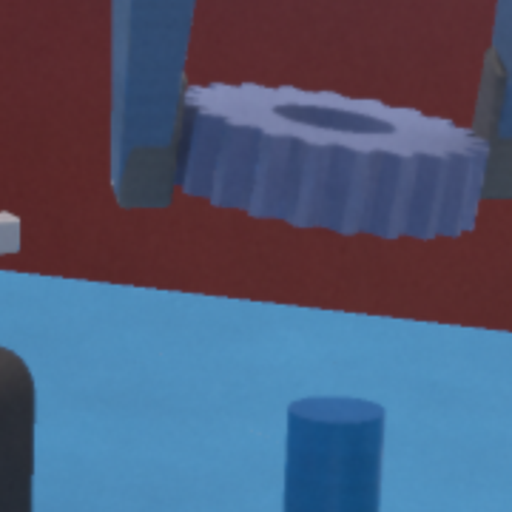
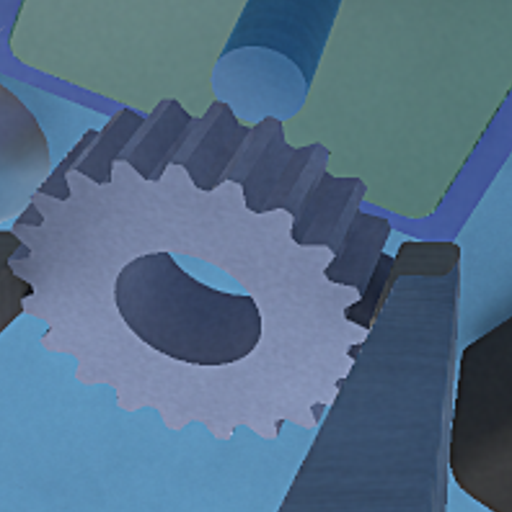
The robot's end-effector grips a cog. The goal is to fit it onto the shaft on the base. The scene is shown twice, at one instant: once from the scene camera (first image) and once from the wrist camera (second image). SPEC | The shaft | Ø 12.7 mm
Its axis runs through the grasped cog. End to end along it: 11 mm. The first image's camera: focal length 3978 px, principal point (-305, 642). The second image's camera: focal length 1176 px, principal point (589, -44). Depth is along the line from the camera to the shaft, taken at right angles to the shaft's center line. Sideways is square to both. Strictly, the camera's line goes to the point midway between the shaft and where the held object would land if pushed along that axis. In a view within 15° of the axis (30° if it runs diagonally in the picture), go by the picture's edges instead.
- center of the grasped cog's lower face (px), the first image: (319, 199)
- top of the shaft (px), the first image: (336, 409)
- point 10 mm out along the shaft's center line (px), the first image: (340, 335)
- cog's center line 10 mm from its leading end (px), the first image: (333, 123)
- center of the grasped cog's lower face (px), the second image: (228, 242)
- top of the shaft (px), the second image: (259, 85)
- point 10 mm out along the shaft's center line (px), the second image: (239, 132)
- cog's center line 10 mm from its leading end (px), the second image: (190, 306)
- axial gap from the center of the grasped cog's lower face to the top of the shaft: 27.7 mm
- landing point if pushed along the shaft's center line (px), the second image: (285, 98)
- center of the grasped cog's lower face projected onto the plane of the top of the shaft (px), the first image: (308, 405)
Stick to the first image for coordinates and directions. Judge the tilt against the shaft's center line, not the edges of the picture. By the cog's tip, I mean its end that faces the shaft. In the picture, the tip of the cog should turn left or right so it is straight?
right
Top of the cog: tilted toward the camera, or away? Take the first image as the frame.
Away
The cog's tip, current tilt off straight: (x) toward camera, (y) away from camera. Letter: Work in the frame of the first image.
x
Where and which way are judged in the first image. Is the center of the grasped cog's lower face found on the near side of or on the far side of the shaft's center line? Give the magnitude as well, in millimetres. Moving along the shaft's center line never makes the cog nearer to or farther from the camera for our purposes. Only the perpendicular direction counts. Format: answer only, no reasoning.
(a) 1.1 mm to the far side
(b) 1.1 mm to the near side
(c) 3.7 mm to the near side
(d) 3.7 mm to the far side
a
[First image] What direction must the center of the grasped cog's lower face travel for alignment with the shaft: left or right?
right
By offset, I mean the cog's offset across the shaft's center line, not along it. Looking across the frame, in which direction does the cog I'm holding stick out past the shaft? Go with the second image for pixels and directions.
To the right.
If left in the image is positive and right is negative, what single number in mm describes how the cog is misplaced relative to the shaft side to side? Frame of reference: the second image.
-3.8 mm
